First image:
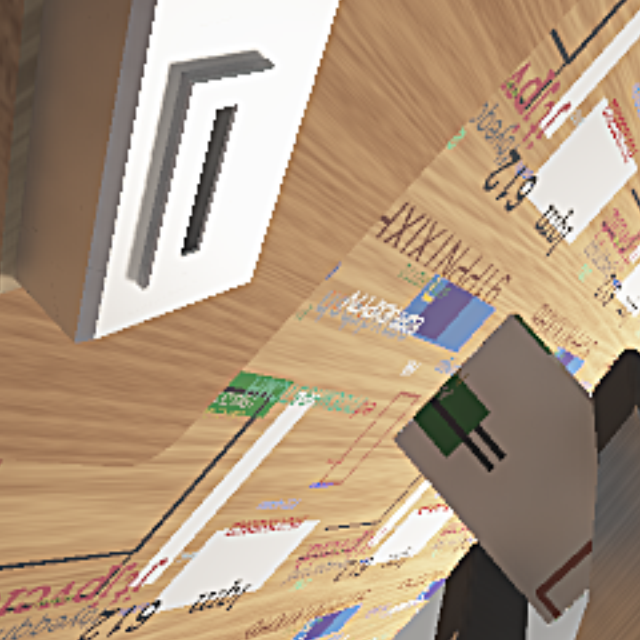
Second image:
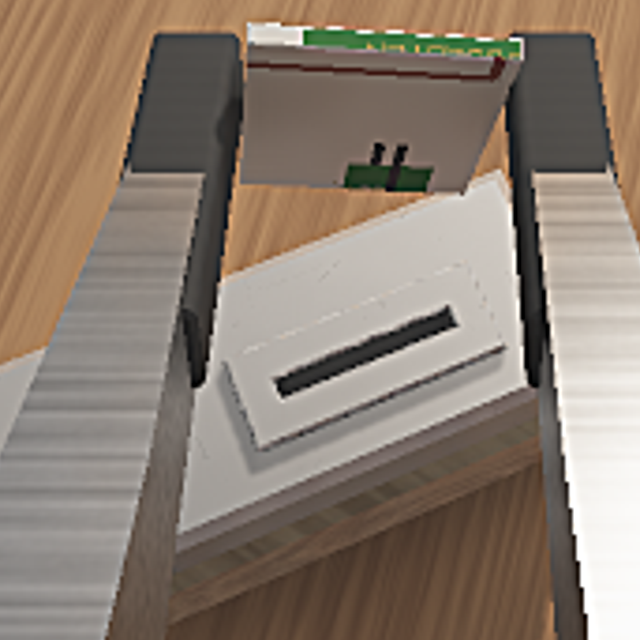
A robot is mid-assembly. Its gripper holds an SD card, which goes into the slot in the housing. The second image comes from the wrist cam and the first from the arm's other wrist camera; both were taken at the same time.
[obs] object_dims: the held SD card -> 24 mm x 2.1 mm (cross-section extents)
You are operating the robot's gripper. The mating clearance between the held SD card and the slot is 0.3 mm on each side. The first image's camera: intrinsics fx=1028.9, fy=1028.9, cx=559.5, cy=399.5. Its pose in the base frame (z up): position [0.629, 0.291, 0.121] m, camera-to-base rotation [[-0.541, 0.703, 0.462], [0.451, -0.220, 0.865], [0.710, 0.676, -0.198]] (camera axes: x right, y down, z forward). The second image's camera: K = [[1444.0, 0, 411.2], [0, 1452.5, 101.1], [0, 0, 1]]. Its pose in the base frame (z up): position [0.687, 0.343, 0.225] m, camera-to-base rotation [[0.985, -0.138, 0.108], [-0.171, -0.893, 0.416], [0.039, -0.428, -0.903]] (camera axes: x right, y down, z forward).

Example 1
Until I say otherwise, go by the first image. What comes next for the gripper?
Swing the SD card's back end 4.7° toward the top of the picture, pivoting on its leading end. Turn it 23.5° counterclockwise, as seen from its back end. Shift the SD card 5 mm toward the bottom of the picture and 6 mm to the near side. Then push it straight in.
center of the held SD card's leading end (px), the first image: [452, 376]
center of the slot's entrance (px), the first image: [207, 184]
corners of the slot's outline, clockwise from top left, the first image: [218, 110], [235, 106], [198, 250], [182, 255]
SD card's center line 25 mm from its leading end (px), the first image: [579, 523]
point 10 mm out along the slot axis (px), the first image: [257, 233]
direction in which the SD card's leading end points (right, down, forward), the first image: [-0.65, -0.74, 0.17]
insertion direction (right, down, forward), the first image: [-0.71, -0.68, 0.20]
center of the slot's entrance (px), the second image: [365, 352]
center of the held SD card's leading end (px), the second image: [352, 180]
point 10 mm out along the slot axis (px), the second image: [366, 329]
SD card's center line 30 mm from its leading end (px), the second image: [383, 52]
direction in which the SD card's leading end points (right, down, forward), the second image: [-0.13, 0.42, 0.90]
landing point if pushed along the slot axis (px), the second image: [352, 297]
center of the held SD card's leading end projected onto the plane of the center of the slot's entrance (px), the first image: [250, 179]
